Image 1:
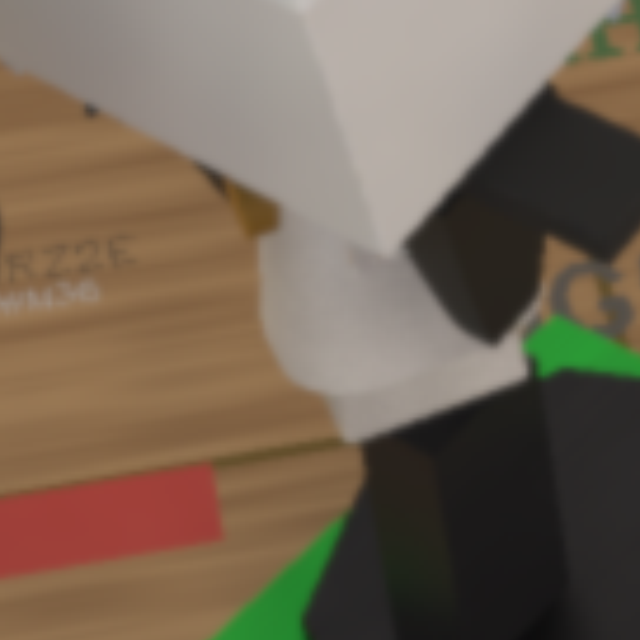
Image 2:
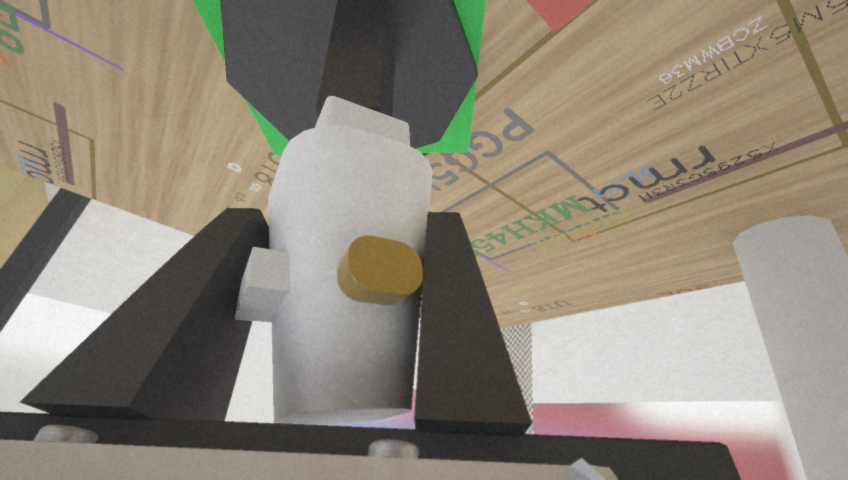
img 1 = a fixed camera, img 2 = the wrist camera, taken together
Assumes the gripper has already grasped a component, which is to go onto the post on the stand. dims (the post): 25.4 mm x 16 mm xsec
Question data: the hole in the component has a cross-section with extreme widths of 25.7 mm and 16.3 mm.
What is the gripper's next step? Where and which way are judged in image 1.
Tilt the component's back end 3° right and 3° to the near side, pivoting on its leading end. Twist it 30° counterclockwise, as seen from its back end. Move the component 3.8 mm right and 3.6 mm to the far side. Then push it straight on.
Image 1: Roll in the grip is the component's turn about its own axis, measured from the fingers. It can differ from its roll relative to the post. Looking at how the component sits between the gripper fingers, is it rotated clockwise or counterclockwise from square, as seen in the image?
Clockwise
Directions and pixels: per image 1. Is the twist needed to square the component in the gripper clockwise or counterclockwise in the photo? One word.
counterclockwise
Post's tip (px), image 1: (446, 386)
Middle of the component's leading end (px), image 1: (418, 373)
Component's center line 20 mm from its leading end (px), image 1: (395, 271)
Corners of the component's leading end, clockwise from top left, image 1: (308, 368), (487, 302), (530, 377), (347, 447)
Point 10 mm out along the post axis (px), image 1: (438, 339)
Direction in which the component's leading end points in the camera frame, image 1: [0.15, 0.87, 0.47]
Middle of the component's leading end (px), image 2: (349, 149)
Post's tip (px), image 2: (356, 143)
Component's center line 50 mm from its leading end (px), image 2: (343, 343)
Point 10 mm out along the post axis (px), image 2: (353, 171)
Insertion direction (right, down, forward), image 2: [0.00, -0.87, 0.49]
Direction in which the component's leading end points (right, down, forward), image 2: [-0.07, -0.87, 0.49]
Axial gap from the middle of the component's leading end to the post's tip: 7.2 mm
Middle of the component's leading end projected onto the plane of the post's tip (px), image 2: (352, 129)
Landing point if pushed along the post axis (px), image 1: (424, 407)
